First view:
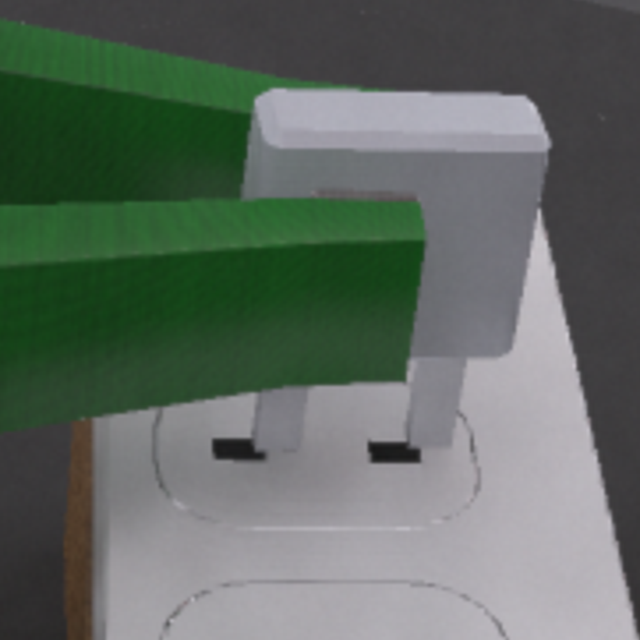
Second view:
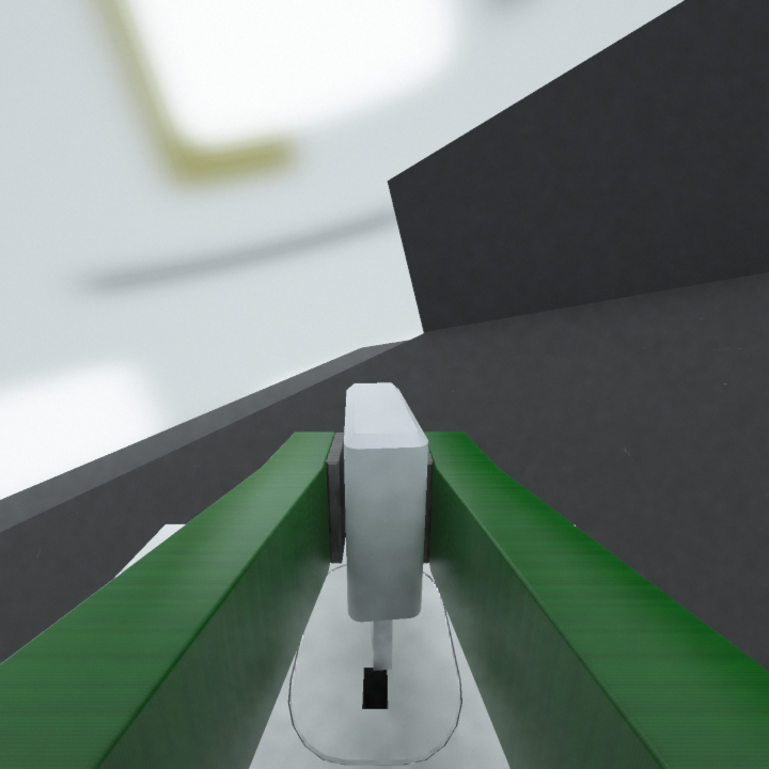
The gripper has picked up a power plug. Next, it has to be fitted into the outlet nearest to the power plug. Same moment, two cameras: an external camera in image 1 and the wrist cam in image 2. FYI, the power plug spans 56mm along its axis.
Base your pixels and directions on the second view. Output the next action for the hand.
Twist the power plug 4.9° clockwise, as seen from its rear end. Move the power plug 4.7 mm nearer to the camera. Then push it straight in.
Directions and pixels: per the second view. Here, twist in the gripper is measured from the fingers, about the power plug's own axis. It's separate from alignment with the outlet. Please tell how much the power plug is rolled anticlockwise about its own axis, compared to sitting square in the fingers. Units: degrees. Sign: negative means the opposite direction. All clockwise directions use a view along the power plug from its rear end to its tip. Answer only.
4.9
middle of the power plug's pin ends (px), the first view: (351, 442)
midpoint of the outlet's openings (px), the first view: (317, 450)
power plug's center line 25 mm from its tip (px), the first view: (375, 299)
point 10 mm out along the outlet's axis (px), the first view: (325, 394)
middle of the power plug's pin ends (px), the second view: (377, 611)
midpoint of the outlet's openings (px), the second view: (375, 634)
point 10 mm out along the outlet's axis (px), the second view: (375, 602)
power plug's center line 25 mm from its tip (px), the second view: (377, 526)
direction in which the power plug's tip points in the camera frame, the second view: [-0.01, 0.97, 0.23]
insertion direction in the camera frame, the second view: [0.00, 0.97, 0.25]
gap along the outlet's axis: 1.8 mm
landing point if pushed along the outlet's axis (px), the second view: (377, 616)
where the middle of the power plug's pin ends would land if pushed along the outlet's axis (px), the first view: (350, 452)
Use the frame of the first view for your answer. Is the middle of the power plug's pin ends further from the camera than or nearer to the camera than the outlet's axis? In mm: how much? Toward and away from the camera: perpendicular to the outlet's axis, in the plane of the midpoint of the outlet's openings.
0.4 mm further
